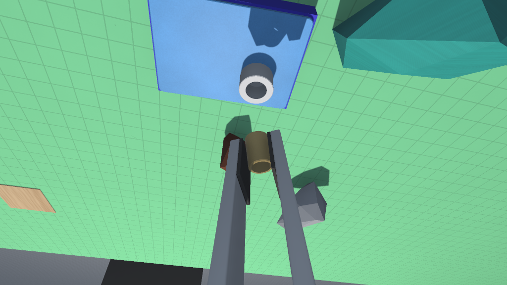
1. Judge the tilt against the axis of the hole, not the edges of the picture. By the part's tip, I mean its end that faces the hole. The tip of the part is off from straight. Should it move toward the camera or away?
away
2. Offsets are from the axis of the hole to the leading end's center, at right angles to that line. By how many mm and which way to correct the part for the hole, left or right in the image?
1.1 mm left
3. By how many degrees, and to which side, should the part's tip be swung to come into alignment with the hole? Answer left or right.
8.0 degrees, right
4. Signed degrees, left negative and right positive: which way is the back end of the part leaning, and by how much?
+8.0°
